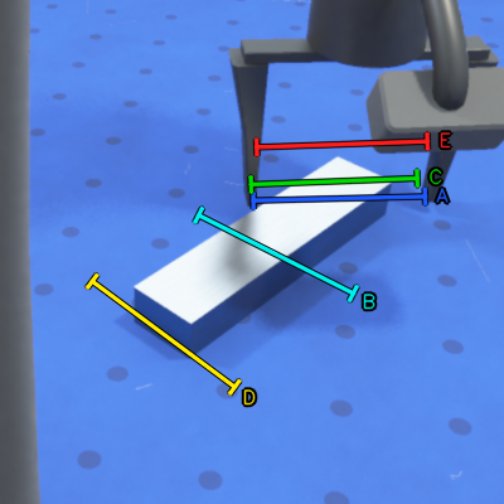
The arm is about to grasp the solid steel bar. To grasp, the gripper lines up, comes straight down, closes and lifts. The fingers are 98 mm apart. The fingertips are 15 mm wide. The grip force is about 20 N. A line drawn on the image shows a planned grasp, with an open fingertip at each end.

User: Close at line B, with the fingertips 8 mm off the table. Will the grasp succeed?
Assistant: Yes
